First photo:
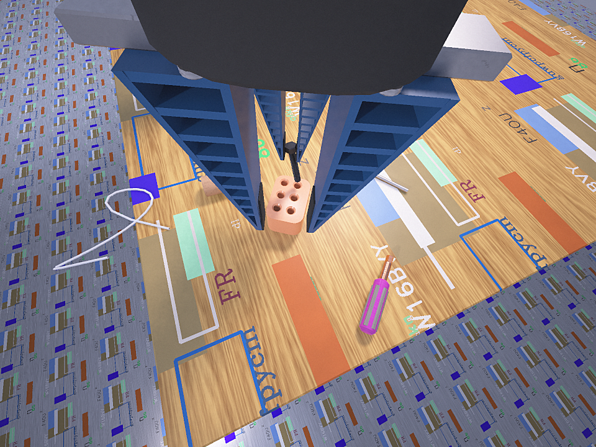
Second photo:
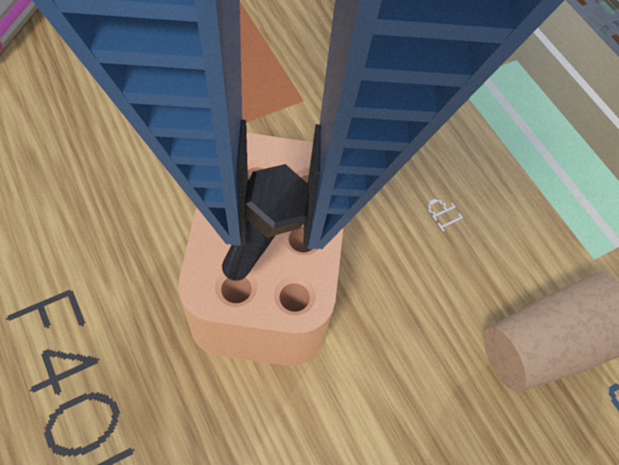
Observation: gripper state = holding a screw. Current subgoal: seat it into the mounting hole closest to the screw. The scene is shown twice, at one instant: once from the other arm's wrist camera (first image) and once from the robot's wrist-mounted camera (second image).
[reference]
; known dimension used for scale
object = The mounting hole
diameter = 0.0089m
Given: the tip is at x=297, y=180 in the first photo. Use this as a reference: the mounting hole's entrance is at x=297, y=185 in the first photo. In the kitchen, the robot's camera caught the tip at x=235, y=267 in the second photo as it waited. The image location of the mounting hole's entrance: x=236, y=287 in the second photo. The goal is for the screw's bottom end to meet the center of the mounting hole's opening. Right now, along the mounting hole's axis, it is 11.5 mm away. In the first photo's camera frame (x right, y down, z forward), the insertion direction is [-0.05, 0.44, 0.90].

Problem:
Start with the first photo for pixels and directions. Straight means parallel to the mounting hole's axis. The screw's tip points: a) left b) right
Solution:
b

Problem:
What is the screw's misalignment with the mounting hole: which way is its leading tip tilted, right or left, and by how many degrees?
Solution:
Right, 12 degrees

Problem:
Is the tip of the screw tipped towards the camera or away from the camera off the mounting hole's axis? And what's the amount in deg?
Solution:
7 deg towards

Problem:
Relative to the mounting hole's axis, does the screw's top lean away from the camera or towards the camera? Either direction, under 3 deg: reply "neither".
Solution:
Away

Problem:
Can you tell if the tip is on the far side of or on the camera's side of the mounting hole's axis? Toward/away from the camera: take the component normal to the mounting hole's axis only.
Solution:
Camera's side

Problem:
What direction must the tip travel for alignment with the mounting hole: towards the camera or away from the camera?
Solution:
Away
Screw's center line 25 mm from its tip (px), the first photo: x=294, y=164
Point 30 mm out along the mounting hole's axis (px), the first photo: x=298, y=169
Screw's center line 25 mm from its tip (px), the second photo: x=253, y=237
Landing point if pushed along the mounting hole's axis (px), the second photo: x=236, y=283
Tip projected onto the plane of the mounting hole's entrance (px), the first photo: x=297, y=185

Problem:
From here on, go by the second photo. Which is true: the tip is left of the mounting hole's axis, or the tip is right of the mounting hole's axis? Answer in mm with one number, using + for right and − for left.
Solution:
0.3
